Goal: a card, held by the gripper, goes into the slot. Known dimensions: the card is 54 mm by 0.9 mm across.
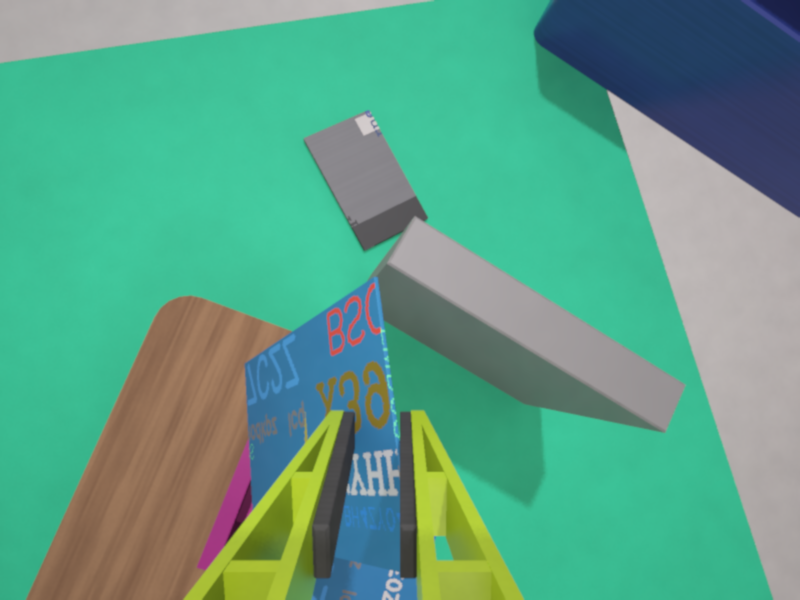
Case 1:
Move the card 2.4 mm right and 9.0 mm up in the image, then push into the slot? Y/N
No. That move goes the wrong way. Tilt the card's tail end 23 deg left and 12 deg down in the image, pivoting on its tip. Roll it 24 deg clockwise, as seen from its tail end. Move the card 2.4 mm right and 9.0 mm down in the image. Then guide it straight in.
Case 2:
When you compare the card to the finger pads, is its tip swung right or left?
Left
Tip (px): (250, 446)
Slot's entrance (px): (259, 470)
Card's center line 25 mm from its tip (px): (277, 440)
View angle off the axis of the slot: 13 deg
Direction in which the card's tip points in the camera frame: [-0.55, 0.30, 0.78]
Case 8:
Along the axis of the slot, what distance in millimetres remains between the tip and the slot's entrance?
Unclear from nearly end-on: probably 0 to 13 mm. A look from the side would help.
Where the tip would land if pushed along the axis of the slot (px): (252, 442)
